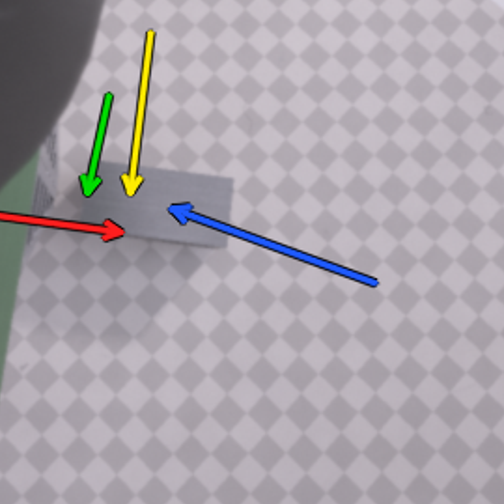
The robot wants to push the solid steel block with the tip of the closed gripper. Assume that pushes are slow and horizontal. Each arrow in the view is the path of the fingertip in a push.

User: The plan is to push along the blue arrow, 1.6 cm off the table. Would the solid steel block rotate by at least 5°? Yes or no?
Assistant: No
